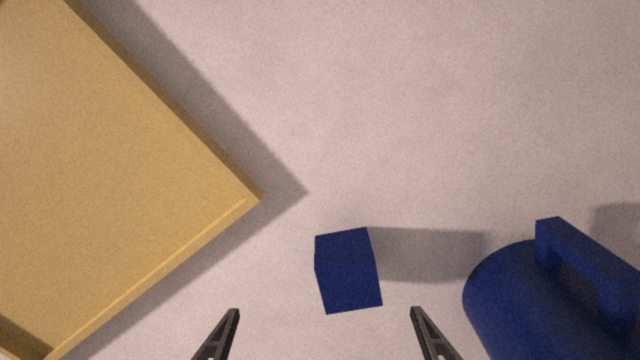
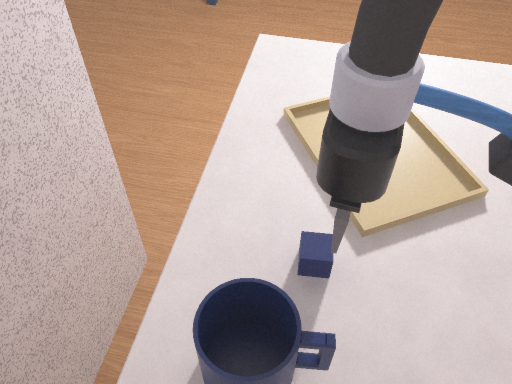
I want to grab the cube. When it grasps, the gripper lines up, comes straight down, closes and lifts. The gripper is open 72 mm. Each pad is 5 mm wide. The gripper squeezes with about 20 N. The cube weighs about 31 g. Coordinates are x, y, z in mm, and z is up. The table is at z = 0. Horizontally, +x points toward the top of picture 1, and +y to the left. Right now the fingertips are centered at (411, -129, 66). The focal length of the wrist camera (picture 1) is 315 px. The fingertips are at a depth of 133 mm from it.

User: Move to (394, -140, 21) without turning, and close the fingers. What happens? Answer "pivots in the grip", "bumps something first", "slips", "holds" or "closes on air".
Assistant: holds

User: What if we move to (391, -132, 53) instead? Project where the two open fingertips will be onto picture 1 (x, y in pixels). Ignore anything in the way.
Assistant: (257, 322) and (405, 320)
